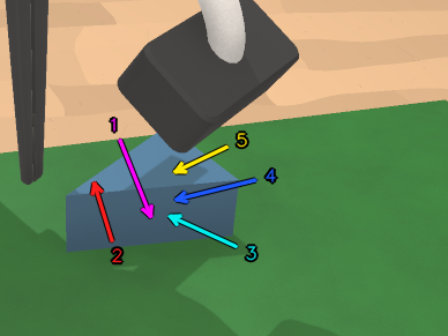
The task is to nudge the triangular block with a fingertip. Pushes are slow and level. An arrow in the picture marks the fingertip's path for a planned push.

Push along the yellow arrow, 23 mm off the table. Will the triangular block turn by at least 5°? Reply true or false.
false

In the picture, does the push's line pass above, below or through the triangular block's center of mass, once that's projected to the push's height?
Through it

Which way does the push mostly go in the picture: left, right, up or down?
left

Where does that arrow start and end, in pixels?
From (226, 146) to (175, 171)
